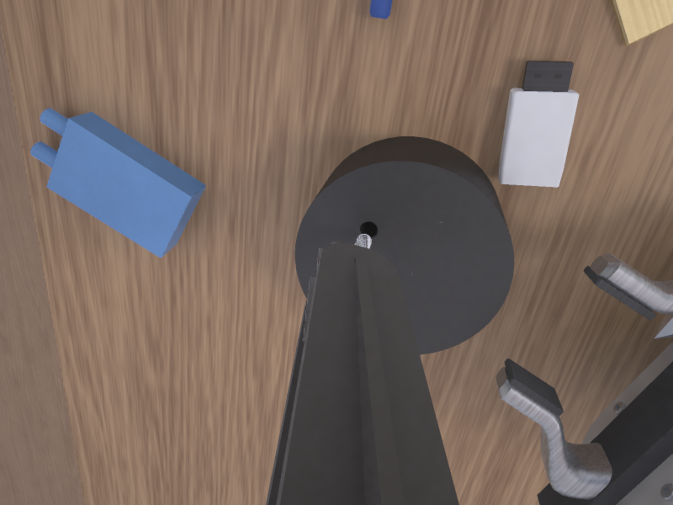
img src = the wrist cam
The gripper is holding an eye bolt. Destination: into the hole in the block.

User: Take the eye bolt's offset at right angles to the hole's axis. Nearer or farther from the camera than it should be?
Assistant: farther
